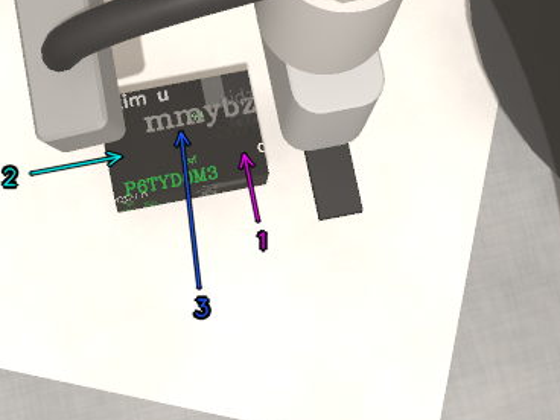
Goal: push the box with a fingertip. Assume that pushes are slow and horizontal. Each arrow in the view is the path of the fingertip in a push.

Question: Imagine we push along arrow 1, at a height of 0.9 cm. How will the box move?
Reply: It slides, and turns counterclockwise by about 25° (seen from above).
